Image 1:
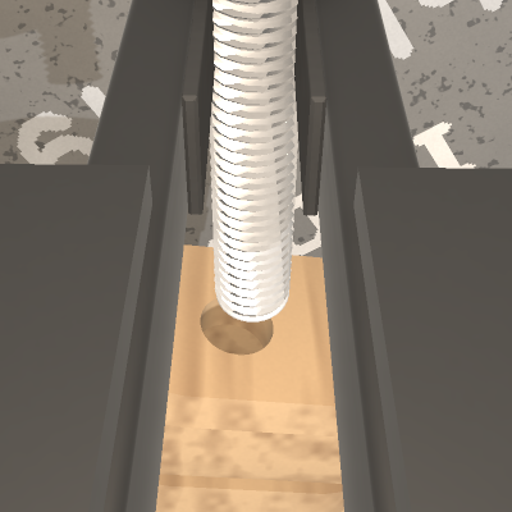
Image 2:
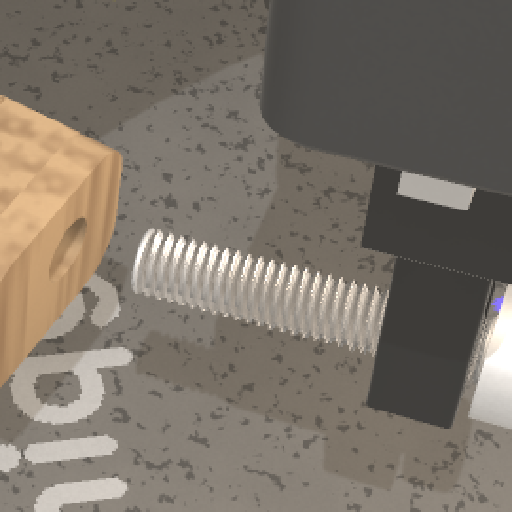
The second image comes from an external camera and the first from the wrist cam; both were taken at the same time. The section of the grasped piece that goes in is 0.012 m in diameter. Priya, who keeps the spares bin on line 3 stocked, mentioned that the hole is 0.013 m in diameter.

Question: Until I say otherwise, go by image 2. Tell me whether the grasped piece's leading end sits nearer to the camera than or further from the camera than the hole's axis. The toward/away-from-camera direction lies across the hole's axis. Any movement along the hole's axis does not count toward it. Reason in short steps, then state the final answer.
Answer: Image 2: tip at [141, 260], hole at [68, 249]
Image 1: tip at [252, 291], hole at [237, 323]
Let g be the gap along the axis, d the offset away from image 2's camera, and s the offset downward in image 2
s ≈ -4.2 mm
In image 2 it looks 12.4 mm out along the axis: 0.95 g + 0.31 d = 12.4
In image 1 it looks 1.2 mm across the axis (right is positive): -0.78 d + 0.63 s = 1.2
Solving: g = 14.7 mm, d = -4.9 mm
Final answer: nearer
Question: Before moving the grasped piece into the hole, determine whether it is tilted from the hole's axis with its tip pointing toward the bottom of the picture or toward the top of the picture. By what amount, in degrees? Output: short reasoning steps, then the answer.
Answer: Tip at [141, 260]
50 mm back along its center line: [424, 334]
If it were straight, that would be at [400, 389]
The difference has a component of 60.4 px toward the top of the picture
At about 6.07 px/mm, that's 60.4 / 6.07 = 10.0 mm
Its rear end leans asin(10.0 / 50) = 12° that way, so its tip points toward the bottom of the picture
Final answer: down, 12°
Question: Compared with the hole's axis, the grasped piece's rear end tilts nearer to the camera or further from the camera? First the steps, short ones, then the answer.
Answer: If it were straight, the grasped piece would be seen about 75° from end-on
It's seen about 77° from end-on
Its rear end leans 77 - 75 = 2° further from the camera, so its tip points nearer to the camera
Final answer: further
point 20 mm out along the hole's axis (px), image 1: [257, 237]
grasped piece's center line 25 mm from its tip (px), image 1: [253, 176]
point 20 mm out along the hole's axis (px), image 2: [163, 298]
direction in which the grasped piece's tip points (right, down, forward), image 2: [-0.92, -0.28, 0.27]
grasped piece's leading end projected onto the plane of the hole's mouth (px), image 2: [71, 224]
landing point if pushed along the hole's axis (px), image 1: [237, 354]
